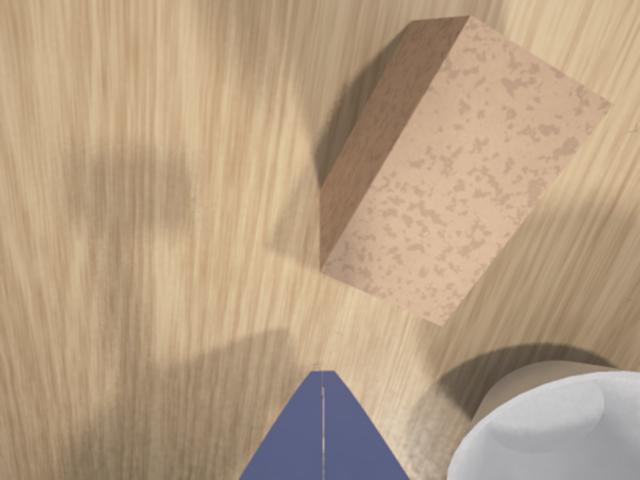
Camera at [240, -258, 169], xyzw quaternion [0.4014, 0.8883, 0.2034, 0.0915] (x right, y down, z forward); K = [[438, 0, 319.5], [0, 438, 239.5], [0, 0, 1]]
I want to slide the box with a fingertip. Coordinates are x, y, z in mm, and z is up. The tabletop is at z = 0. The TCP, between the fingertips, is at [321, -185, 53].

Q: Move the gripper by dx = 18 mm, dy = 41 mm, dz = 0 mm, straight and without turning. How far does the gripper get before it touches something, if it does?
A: All the way

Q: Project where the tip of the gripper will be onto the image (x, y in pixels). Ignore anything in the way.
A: [371, 458]

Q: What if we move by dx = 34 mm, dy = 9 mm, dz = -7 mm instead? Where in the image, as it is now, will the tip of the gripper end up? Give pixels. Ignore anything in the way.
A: [282, 423]

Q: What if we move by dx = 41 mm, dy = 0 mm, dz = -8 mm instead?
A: [253, 421]

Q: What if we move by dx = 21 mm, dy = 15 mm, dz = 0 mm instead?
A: [315, 429]

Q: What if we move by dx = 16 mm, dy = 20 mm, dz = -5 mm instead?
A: [333, 418]
